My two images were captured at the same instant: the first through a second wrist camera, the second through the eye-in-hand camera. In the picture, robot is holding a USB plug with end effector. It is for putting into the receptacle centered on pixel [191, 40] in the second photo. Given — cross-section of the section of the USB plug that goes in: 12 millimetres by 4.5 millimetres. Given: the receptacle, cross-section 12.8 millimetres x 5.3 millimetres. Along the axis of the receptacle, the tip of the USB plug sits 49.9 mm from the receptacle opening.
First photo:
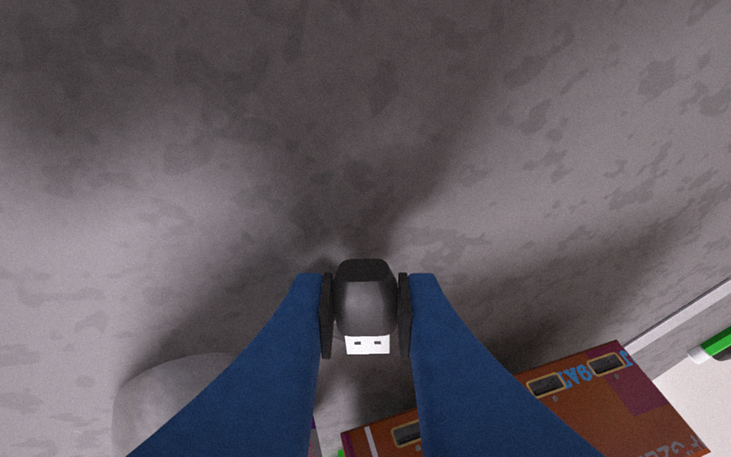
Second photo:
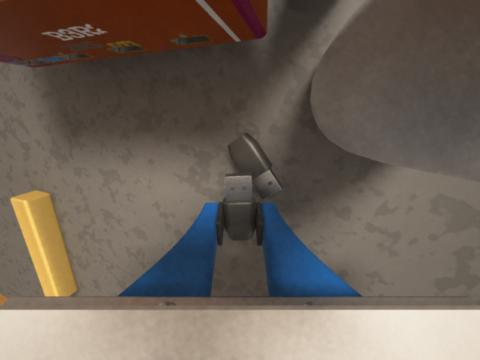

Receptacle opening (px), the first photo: (412, 432)
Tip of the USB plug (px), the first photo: (368, 346)
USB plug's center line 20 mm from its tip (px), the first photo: (365, 303)
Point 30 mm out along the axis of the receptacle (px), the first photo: (418, 398)
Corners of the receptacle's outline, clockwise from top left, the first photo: (392, 430), (425, 419), (431, 434), (397, 446)
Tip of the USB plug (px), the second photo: (237, 174)
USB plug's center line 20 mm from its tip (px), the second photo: (239, 214)
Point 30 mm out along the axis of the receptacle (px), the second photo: (198, 130)
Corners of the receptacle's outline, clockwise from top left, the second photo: (170, 40), (204, 35), (211, 40), (179, 44)
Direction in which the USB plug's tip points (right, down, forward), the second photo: [-0.04, -0.94, -0.34]
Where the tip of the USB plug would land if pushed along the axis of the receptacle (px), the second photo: (235, 45)
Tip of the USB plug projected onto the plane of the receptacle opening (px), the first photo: (369, 413)
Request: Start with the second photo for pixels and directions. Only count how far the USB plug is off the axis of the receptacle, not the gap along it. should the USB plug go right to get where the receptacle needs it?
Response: no
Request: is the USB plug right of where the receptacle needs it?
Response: yes
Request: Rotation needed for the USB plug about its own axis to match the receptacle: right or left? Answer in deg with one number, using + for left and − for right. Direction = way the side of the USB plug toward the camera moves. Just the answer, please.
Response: 18
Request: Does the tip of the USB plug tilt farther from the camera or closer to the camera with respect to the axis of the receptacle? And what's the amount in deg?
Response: 2° closer
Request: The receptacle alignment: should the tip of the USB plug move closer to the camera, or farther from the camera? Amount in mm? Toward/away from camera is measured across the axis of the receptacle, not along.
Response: 4.8 mm closer
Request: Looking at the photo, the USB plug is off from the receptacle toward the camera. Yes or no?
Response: No
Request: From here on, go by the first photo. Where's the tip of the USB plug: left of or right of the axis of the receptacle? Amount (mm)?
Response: 15.7 mm left
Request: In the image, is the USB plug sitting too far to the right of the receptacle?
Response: No
